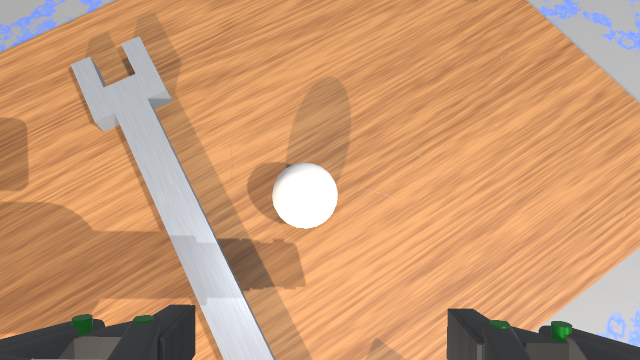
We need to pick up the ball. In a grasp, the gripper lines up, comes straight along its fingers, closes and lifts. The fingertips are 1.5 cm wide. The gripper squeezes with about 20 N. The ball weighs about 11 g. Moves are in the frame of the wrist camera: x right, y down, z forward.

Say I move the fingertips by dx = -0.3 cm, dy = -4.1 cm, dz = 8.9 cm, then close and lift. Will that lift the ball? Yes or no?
Yes

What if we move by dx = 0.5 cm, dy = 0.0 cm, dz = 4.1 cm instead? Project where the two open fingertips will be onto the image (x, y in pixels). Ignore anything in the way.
(238, 293) and (429, 296)

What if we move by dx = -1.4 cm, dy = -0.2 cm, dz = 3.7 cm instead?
(185, 291) and (381, 293)

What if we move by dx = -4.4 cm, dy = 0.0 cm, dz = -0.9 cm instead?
(23, 340) and (292, 344)

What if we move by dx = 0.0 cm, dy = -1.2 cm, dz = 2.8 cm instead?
(217, 268) and (424, 271)
